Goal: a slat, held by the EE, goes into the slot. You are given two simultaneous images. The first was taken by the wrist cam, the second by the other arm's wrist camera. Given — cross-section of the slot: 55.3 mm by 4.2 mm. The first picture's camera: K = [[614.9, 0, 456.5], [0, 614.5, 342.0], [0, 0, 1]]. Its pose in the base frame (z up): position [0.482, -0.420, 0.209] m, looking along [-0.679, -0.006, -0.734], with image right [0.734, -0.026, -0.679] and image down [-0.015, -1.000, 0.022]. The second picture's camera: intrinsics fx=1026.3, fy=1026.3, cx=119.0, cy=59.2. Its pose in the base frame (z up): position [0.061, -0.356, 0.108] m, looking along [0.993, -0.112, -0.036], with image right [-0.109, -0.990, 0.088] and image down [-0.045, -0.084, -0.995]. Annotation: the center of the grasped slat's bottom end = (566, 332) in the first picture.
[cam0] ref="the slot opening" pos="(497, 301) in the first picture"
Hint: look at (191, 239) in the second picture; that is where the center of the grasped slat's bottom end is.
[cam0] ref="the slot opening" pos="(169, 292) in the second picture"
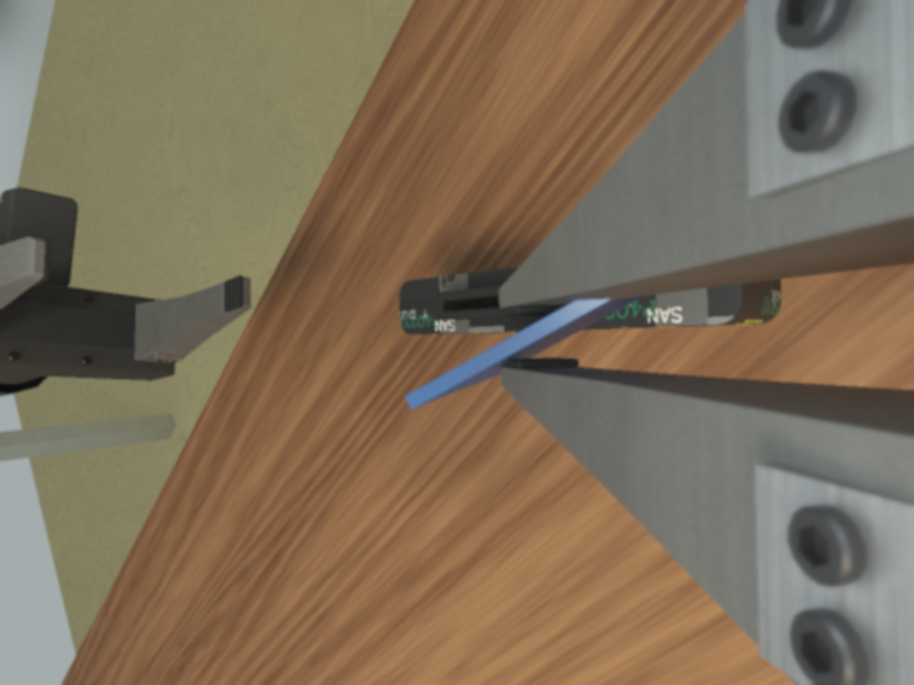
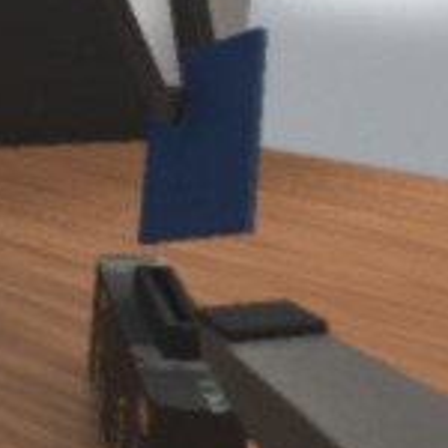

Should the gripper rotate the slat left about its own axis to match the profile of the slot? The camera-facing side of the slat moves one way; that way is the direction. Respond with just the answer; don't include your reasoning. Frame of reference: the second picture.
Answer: yes
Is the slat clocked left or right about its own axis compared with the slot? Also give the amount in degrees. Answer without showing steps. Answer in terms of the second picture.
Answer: 26.0° right
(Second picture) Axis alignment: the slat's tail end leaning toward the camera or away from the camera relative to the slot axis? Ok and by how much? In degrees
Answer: 20.6° away
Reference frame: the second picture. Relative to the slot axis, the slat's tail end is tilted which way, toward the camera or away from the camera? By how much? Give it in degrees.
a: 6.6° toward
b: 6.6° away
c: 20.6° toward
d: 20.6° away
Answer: d
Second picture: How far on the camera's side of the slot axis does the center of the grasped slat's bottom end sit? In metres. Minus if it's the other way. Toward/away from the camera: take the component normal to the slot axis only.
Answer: -0.0361
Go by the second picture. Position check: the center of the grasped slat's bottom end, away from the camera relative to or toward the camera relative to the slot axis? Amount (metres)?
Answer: 0.0361 m away
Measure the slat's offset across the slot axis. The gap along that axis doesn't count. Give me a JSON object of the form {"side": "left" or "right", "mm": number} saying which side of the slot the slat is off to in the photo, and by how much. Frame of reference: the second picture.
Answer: {"side": "right", "mm": 5.2}
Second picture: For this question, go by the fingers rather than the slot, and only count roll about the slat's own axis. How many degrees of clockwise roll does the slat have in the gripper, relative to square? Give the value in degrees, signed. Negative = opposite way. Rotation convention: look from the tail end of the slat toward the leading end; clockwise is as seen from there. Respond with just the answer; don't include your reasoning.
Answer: -26.7
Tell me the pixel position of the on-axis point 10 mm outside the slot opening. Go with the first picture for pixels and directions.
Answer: (479, 300)
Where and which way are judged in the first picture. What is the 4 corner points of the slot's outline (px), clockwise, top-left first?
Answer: (442, 300), (561, 290), (561, 302), (442, 311)
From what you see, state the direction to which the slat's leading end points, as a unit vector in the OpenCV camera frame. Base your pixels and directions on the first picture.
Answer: [0.38, -0.08, 0.92]
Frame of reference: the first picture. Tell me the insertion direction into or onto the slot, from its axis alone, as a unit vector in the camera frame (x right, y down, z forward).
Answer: [0.68, -0.02, 0.73]
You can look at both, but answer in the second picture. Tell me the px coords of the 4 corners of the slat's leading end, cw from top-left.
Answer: (136, 243), (245, 231), (254, 233), (145, 245)
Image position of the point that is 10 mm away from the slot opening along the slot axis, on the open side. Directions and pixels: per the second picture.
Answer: (172, 257)
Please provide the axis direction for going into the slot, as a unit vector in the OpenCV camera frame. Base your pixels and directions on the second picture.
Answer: [-0.09, 1.00, 0.04]
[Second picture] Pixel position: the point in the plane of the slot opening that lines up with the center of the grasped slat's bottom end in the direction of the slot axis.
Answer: (189, 265)
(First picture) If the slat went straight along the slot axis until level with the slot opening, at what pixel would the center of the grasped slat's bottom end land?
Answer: (579, 331)
